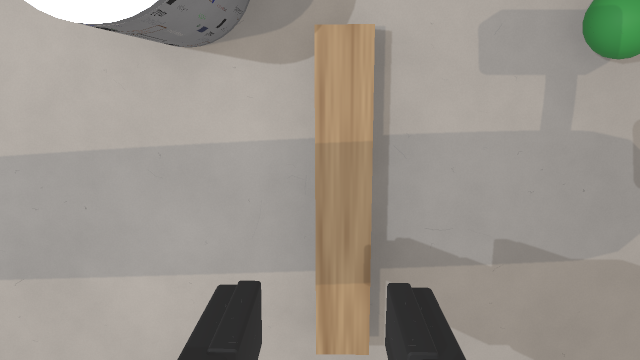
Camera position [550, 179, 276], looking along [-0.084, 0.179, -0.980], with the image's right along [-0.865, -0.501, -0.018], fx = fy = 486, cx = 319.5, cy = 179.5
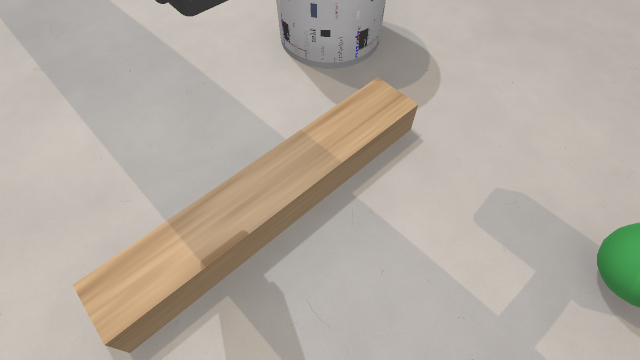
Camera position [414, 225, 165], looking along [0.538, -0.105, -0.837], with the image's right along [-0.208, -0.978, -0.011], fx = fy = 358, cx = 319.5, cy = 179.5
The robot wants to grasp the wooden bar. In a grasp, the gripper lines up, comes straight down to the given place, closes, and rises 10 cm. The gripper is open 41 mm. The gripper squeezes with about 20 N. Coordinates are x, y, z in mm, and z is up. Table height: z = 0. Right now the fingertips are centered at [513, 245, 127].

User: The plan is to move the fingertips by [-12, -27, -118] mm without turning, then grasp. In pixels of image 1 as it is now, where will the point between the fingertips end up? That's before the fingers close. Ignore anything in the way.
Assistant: [368, 188]

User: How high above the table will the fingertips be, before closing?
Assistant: 9 mm

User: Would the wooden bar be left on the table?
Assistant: Yes.
